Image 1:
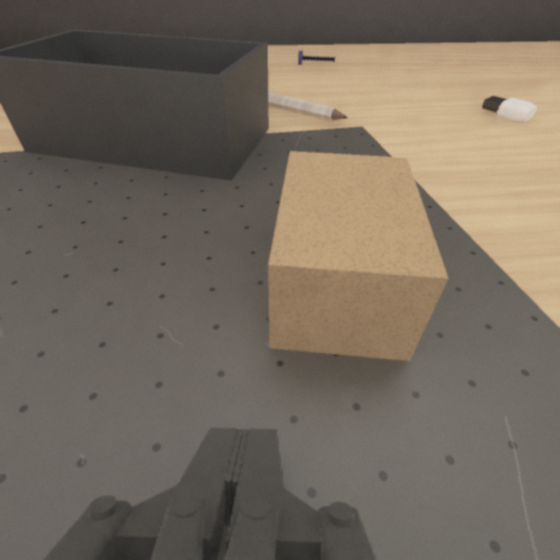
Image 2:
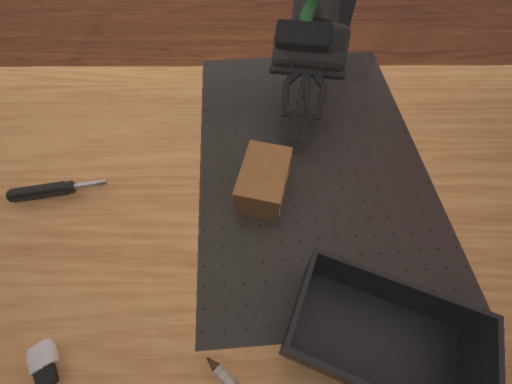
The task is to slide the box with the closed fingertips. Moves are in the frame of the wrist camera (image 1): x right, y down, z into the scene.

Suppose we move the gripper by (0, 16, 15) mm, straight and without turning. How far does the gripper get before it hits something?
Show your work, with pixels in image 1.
Path of the gripper's tip: (243, 447) to (247, 474)
Height above the table: 6 mm to -16 mm
After 3 mm, a finger hits the table at (250, 469).
Answer: About 3 mm
